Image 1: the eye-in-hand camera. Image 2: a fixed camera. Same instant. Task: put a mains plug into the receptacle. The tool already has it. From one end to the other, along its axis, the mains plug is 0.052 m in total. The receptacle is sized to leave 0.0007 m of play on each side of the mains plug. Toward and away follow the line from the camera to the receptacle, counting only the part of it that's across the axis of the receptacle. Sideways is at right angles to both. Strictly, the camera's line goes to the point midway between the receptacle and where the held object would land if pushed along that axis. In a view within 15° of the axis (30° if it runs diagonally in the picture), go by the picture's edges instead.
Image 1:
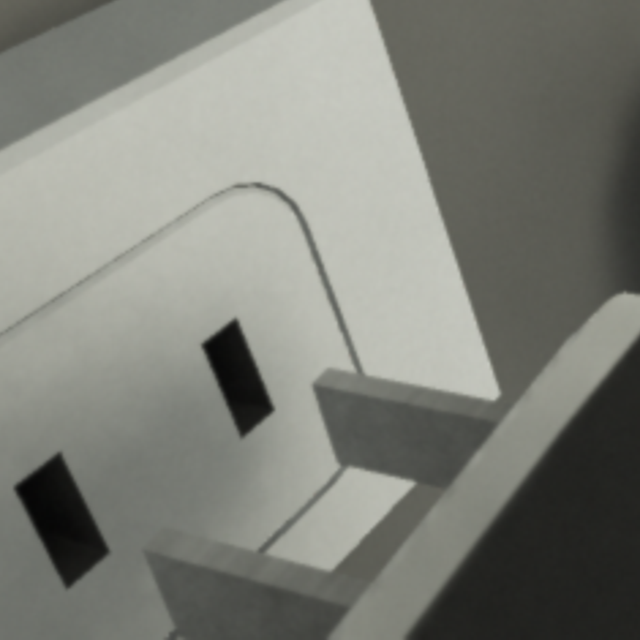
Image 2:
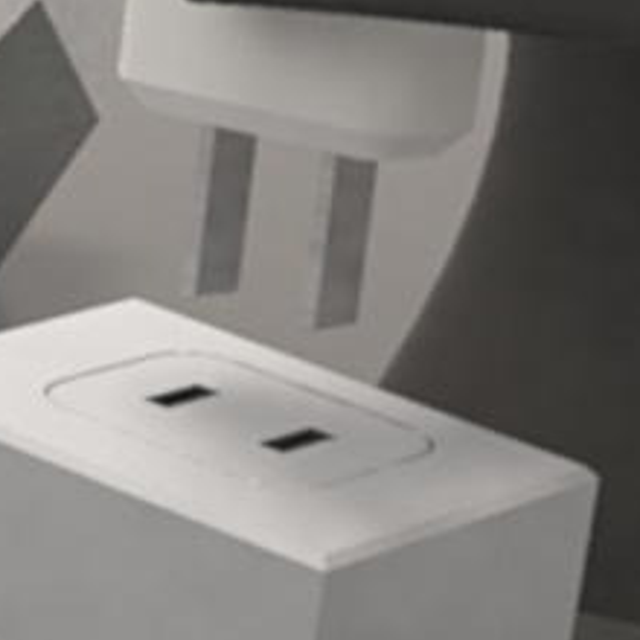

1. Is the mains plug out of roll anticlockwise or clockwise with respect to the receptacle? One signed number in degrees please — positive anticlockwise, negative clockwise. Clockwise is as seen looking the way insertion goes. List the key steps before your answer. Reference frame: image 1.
Across its tip, its midline runs from (155, 591) to (335, 406)
Matched to the receptacle, that would run from (154, 591) to (336, 407)
So it's rolled about 0°
Answer: 0
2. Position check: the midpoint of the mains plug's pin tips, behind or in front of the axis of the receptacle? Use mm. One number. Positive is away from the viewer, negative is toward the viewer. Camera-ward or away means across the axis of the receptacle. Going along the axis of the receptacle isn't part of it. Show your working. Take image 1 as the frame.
Image 1: tip at (252, 491), receptacle at (157, 444)
Image 2: tip at (267, 311), receptacle at (239, 418)
Let g be the gap along the axis, d the offset away from image 1's camera, and s the offset downward in image 1
s ≈ 1.1 mm
In image 1 it looks 5.8 mm out along the axis: 0.63 g + 0.78 d - 0.01 s = 5.8
In image 2 it looks 9.3 mm out along the axis: 0.95 g + 0.32 d + 0.01 s = 9.3
Solving: g = 10.0 mm, d = -0.6 mm
Answer: -0.6
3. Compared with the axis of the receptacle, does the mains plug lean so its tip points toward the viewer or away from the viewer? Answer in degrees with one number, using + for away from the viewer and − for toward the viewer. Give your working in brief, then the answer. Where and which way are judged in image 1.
If it were straight, the mains plug would be seen about 43° from end-on
It's seen about 50° from end-on
Its tail end leans 50 - 43 = 7° away from the viewer, so its tip points toward the viewer
Answer: -7
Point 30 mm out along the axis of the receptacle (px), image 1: (541, 542)
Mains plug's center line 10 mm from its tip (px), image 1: (395, 526)
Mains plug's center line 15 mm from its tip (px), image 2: (290, 138)
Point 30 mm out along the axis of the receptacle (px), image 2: (287, 83)
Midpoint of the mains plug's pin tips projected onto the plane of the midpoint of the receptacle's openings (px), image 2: (251, 422)
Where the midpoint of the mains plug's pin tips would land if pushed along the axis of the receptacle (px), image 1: (138, 461)
